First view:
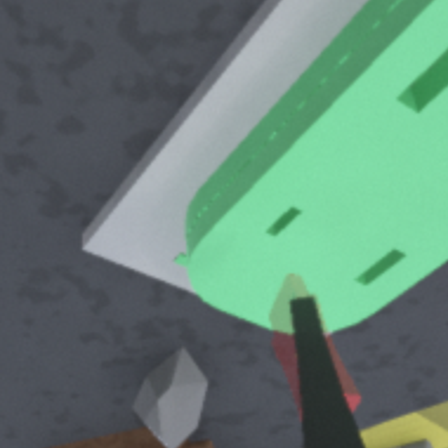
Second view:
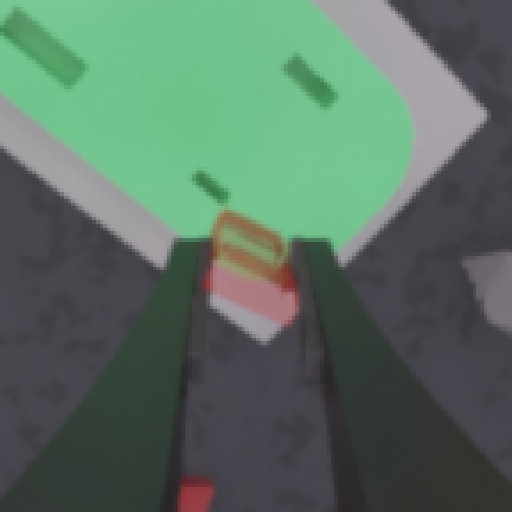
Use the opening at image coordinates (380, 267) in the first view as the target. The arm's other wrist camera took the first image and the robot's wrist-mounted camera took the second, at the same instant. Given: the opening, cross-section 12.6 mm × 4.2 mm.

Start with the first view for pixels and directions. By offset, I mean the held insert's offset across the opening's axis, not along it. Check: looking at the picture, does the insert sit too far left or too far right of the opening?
Too far left

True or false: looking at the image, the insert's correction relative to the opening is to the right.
True

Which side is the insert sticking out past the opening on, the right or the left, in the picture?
left

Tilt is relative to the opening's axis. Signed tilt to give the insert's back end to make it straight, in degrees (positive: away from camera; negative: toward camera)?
+10°

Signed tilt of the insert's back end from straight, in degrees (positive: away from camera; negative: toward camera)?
-10°

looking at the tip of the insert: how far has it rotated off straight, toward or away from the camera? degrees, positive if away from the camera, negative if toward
+10°

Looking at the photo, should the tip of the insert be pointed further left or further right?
It should be pointed further right.

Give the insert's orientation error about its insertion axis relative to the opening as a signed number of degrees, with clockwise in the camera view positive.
-17°

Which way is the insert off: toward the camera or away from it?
Toward the camera, 17.2 mm.

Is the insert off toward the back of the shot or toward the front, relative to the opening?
Toward the front

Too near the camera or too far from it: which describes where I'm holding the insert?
Too near the camera.

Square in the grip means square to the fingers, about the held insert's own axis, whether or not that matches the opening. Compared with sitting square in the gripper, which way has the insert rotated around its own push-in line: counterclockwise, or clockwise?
It has rotated clockwise, by 26 degrees.
